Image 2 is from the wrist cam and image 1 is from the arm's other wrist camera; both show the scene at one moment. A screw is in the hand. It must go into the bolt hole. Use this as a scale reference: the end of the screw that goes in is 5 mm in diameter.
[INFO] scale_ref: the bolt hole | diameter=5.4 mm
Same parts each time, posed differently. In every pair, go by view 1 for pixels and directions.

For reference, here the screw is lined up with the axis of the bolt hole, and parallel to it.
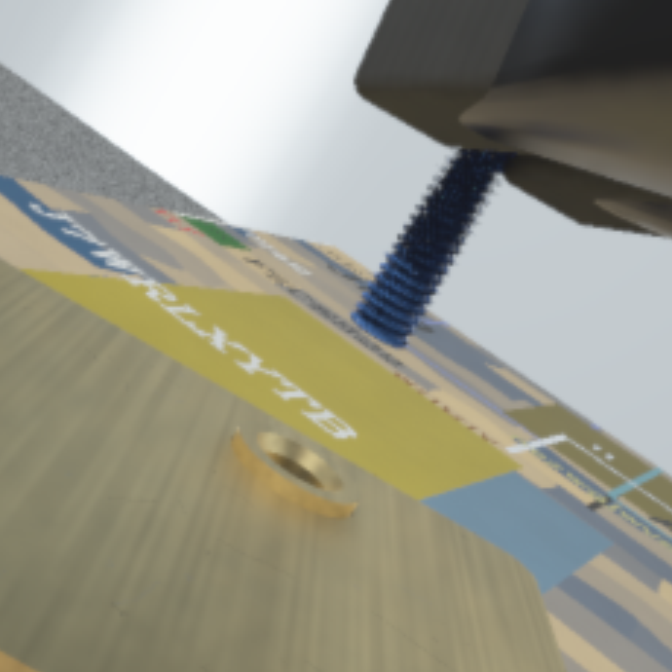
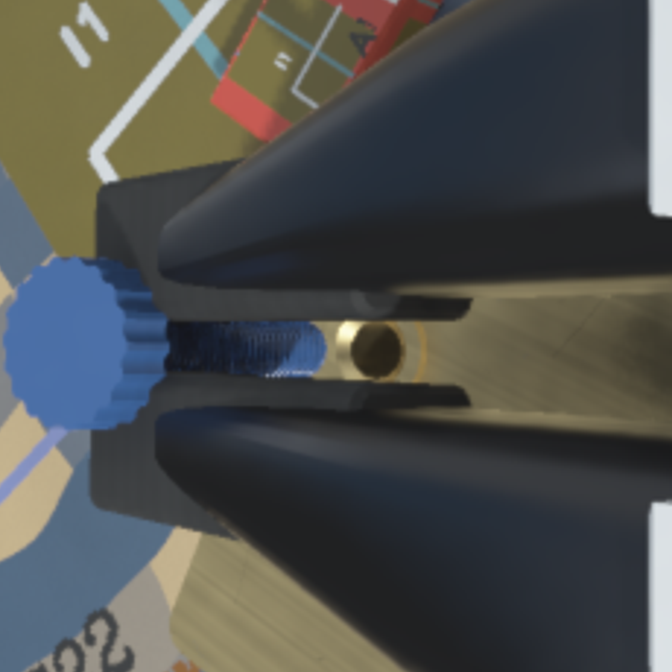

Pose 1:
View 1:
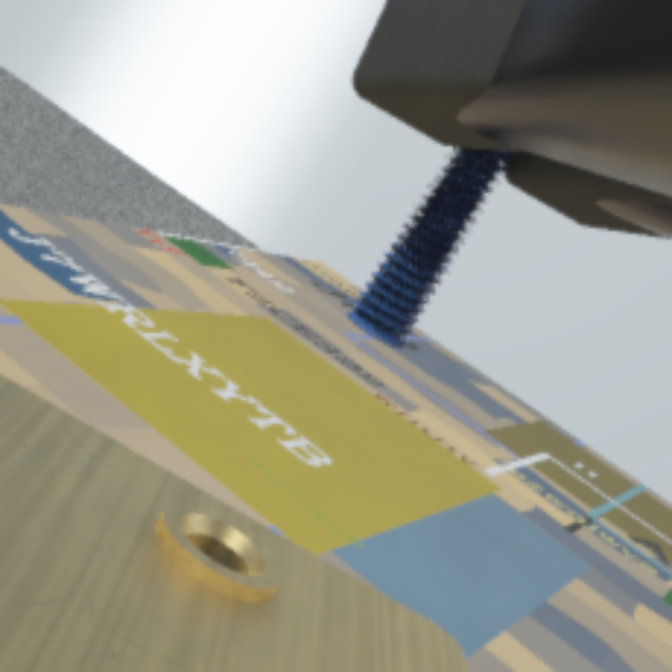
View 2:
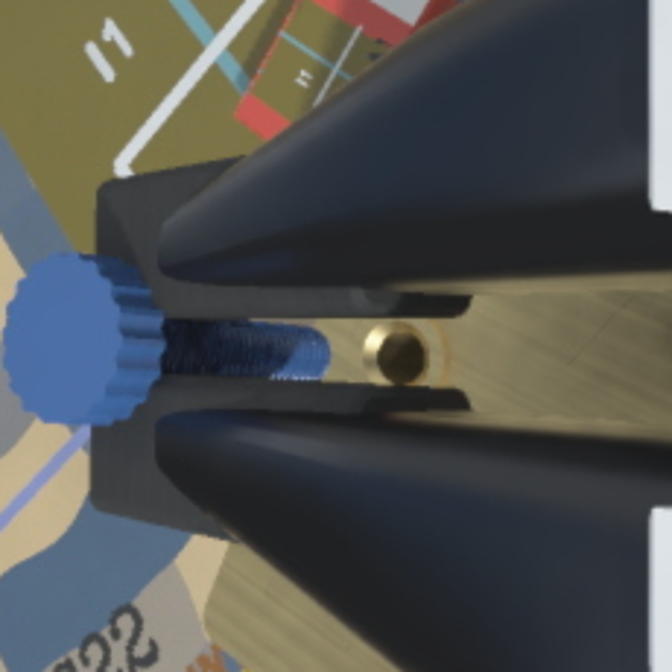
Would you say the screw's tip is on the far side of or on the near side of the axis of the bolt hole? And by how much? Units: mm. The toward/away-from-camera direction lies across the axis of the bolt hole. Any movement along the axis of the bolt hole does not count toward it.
2 mm to the near side
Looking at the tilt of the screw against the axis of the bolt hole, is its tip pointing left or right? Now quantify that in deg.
1° left

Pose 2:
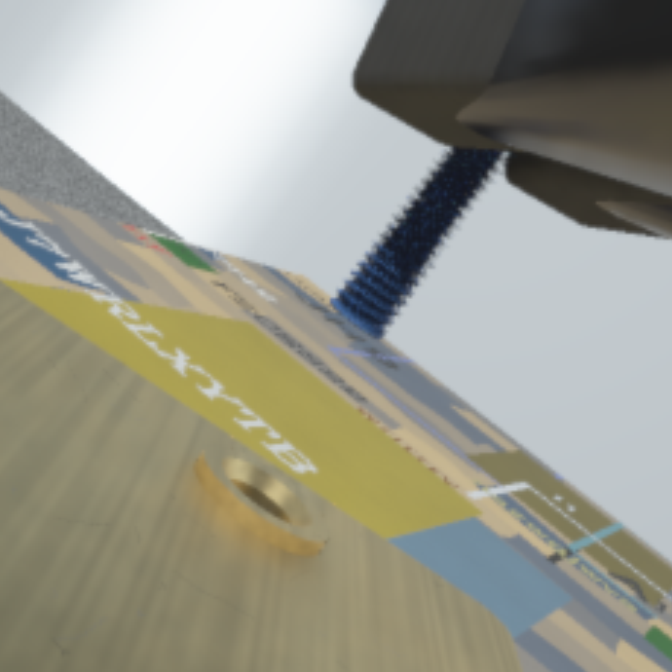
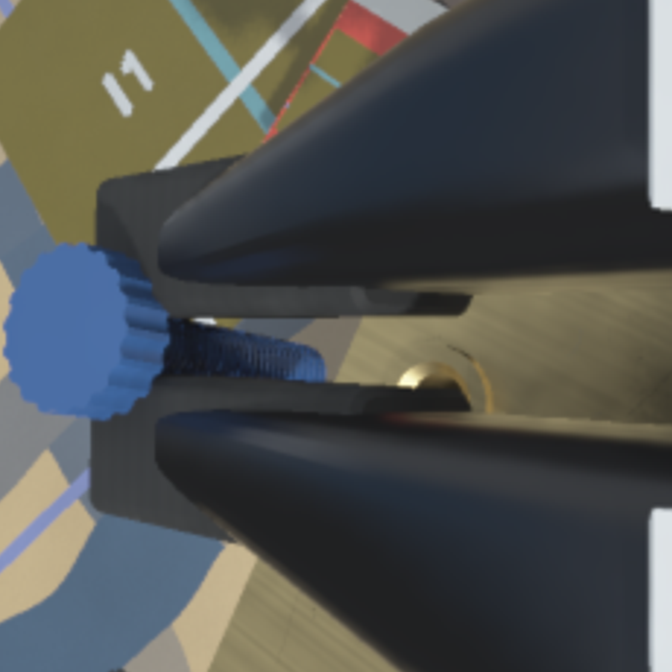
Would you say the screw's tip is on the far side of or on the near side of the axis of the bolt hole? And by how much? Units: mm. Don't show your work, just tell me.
6 mm to the far side
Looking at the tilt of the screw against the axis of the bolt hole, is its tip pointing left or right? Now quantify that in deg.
2° left
